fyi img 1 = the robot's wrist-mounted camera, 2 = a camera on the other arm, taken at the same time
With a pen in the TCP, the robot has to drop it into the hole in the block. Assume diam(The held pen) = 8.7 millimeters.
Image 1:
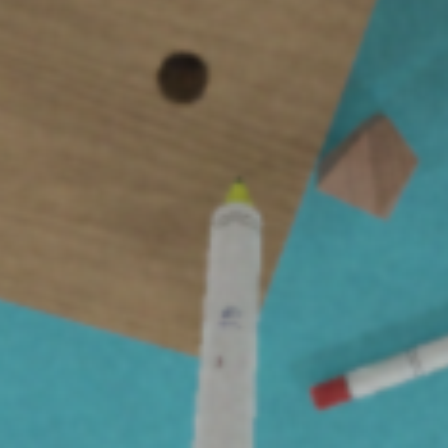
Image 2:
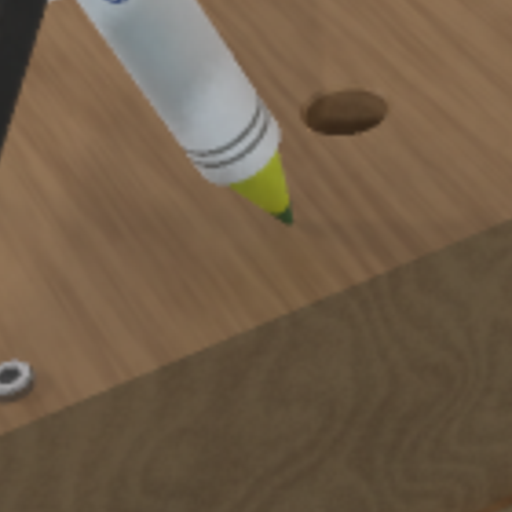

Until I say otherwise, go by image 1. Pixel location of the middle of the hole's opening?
(182,78)

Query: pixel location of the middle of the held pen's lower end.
(239,178)

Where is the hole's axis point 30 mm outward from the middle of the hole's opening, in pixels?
(176,119)

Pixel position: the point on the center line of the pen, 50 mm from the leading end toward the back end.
(227,381)

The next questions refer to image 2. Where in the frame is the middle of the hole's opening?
(345,109)

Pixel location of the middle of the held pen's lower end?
(289,221)

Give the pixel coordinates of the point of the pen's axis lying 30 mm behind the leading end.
(158,30)

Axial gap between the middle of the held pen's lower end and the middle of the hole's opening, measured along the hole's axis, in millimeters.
0 mm

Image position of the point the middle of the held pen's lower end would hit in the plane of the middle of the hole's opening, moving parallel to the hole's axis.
(290,224)

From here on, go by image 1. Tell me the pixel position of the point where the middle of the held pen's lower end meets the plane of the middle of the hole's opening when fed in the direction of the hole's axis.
(239,177)

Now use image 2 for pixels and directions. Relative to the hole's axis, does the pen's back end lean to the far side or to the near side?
Near side

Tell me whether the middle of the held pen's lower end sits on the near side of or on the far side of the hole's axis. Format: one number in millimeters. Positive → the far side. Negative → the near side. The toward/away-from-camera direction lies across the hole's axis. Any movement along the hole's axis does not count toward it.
-19

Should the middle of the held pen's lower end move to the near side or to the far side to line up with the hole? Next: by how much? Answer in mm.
Far side, 19 mm

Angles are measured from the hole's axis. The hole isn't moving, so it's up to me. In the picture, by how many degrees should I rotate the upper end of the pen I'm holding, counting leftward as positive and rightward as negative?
-18°

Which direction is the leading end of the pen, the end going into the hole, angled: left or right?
right

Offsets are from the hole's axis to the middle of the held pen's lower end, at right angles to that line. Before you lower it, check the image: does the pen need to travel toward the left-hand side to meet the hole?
No

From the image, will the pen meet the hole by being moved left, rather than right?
No
